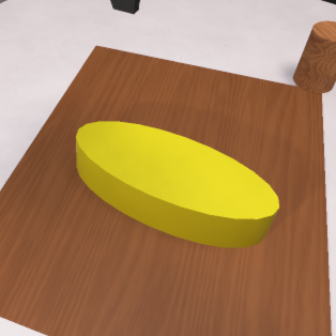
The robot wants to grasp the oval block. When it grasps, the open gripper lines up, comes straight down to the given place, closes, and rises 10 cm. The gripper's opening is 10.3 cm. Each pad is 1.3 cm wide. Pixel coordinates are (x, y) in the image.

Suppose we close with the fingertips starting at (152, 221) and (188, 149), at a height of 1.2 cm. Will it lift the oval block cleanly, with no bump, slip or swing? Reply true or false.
true
